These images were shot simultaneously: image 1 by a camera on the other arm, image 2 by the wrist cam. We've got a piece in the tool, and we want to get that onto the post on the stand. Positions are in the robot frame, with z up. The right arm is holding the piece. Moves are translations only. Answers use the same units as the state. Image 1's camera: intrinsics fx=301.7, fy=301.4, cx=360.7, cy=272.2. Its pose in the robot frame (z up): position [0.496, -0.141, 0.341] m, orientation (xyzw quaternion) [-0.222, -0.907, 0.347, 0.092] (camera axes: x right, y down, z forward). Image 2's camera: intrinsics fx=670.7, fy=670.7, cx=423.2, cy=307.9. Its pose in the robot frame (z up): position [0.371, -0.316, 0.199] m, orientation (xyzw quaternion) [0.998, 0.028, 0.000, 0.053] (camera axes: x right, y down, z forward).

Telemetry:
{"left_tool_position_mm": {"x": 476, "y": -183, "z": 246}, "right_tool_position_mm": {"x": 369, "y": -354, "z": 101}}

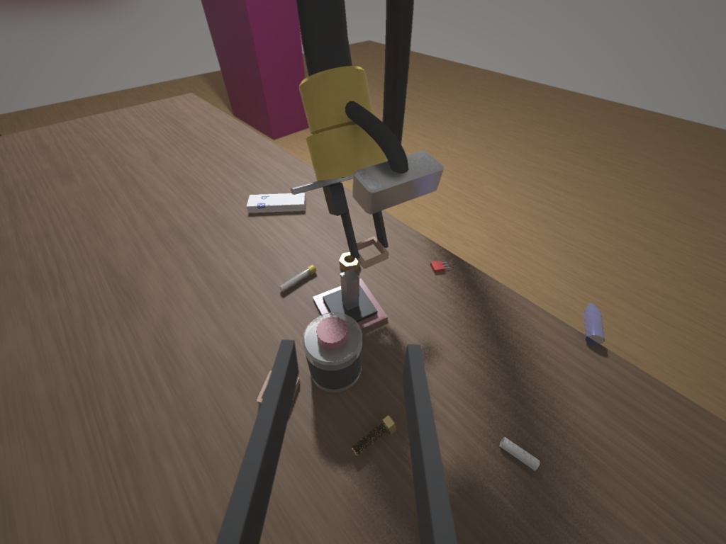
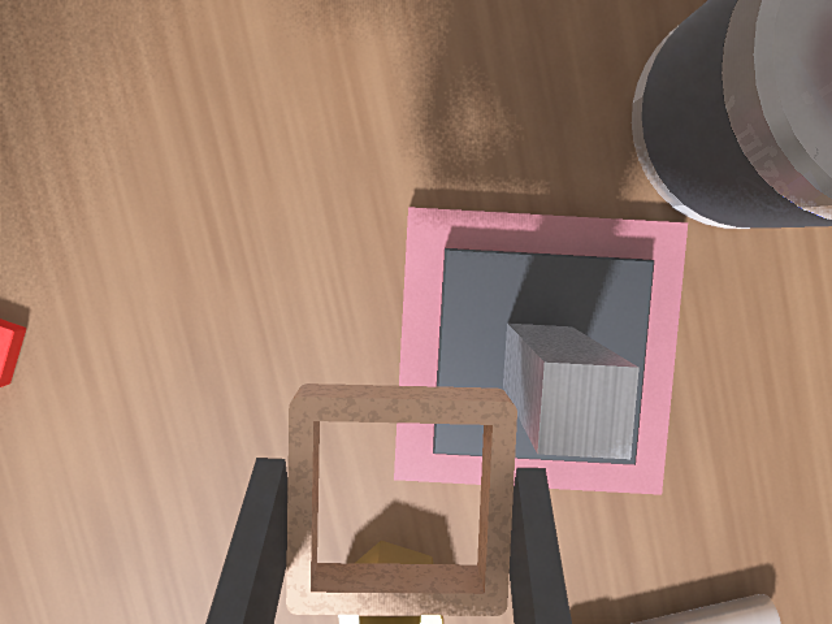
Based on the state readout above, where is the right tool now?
{"x": 369, "y": -354, "z": 101}
